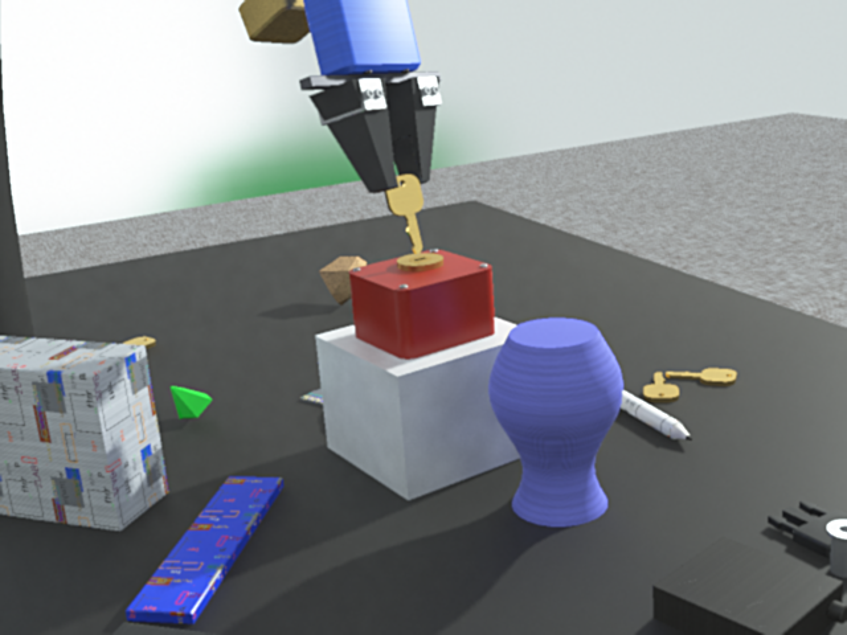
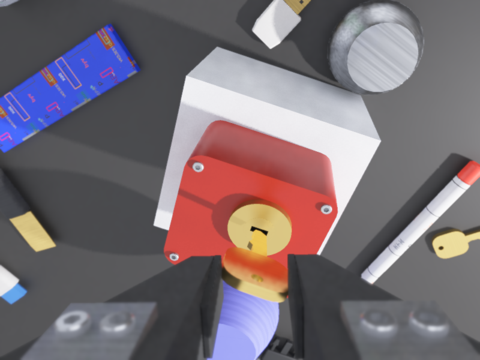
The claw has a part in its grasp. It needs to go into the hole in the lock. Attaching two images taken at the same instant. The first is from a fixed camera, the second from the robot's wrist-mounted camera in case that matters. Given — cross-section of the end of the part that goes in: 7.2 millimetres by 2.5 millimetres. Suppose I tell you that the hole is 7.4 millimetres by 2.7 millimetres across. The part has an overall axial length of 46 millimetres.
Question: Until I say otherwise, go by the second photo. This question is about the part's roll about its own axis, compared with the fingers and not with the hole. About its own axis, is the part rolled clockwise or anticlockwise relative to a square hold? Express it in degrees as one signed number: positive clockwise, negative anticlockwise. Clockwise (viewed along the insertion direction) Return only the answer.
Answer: 22
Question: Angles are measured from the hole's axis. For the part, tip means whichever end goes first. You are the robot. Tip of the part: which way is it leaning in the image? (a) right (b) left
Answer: b
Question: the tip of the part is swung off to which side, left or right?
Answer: left
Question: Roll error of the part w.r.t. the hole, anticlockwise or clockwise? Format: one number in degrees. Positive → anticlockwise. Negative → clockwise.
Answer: -2
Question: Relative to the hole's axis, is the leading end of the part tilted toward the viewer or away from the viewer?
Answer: away
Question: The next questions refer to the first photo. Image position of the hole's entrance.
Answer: (420, 259)
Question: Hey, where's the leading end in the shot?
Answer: (417, 253)
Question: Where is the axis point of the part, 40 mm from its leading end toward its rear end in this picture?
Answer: (401, 185)
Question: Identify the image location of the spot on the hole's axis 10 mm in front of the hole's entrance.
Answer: (418, 242)
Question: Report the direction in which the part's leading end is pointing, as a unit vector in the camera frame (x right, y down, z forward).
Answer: [0.23, 0.97, 0.07]
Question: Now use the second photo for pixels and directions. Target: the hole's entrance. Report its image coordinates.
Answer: (259, 230)
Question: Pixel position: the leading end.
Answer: (257, 233)
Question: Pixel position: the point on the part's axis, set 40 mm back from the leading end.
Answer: (255, 281)
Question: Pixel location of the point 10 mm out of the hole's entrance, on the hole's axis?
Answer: (256, 246)
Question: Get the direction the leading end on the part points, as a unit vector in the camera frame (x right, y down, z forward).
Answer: [0.06, -0.23, 0.97]
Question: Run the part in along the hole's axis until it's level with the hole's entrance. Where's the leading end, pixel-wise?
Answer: (258, 228)
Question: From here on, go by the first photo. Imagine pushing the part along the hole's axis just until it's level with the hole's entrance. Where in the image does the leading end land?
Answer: (417, 259)
